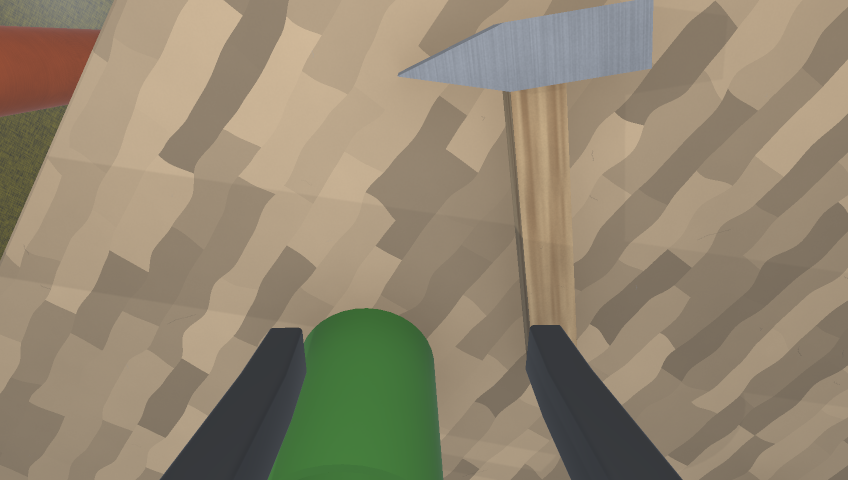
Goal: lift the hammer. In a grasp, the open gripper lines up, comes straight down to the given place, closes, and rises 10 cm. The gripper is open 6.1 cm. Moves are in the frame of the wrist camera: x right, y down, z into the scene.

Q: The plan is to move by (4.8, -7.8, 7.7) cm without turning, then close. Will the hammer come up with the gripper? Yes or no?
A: Yes
